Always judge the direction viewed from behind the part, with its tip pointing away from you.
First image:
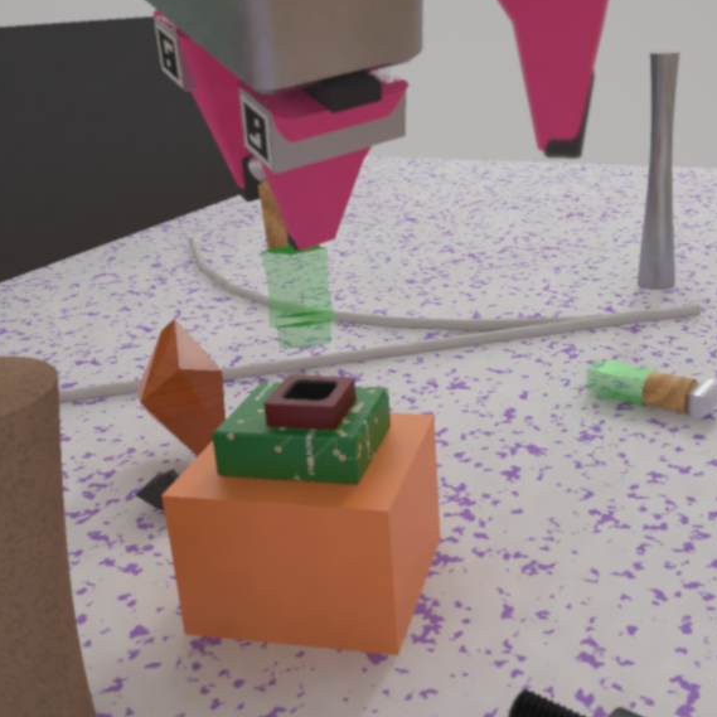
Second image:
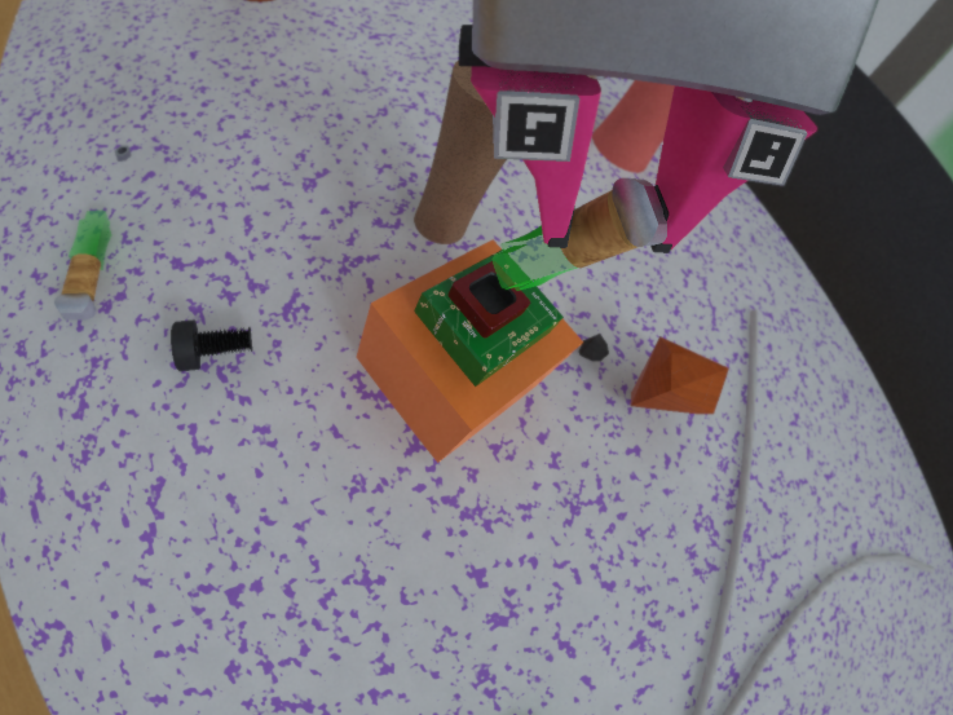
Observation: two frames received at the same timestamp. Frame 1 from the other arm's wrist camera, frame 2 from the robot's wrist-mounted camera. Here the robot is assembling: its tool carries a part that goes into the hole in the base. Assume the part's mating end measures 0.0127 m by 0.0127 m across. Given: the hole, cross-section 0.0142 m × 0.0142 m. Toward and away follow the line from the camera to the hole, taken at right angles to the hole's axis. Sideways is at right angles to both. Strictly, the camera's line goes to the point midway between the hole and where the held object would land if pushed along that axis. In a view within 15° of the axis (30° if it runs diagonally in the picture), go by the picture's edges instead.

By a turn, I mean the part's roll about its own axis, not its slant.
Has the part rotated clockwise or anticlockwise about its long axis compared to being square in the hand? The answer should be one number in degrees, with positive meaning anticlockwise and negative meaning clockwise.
+25.0
